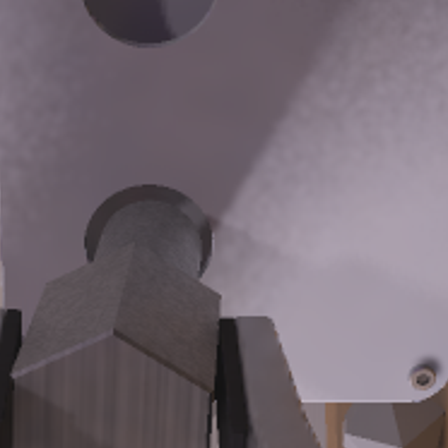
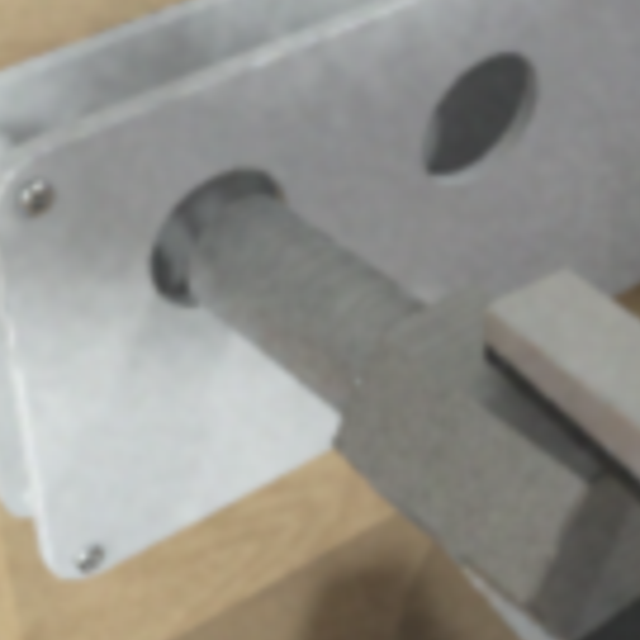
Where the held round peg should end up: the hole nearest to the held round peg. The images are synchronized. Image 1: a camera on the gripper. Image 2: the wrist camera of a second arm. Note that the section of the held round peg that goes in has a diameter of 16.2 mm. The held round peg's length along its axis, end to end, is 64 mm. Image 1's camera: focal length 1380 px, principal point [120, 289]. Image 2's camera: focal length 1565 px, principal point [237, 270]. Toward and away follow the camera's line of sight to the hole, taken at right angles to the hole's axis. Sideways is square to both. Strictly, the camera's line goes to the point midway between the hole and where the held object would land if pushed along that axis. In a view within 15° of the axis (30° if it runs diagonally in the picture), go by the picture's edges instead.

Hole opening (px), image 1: [148, 244]
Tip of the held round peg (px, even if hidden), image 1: [151, 245]
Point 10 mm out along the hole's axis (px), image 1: [148, 270]
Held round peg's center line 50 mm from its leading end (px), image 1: [121, 382]
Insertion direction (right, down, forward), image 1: [0.02, -0.44, 0.90]
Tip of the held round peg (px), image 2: [232, 247]
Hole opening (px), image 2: [219, 239]
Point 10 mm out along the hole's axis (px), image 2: [264, 282]
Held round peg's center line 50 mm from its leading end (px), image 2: [520, 461]
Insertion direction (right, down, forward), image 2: [-0.56, -0.54, 0.63]
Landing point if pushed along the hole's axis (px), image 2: [224, 239]
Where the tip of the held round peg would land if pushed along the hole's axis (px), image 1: [151, 240]
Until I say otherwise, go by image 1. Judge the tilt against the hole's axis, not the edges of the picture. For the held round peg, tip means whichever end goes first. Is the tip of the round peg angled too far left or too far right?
Too far right
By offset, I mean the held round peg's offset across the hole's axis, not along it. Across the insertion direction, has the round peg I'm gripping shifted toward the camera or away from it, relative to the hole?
It has shifted toward the camera.
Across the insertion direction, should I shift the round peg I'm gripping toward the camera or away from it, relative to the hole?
I should shift it away from the camera.
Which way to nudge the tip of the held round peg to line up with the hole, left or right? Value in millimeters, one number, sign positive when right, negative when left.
-0.4
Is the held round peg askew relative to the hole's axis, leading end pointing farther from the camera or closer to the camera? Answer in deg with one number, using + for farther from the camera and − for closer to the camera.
4
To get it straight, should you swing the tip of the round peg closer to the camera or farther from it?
closer
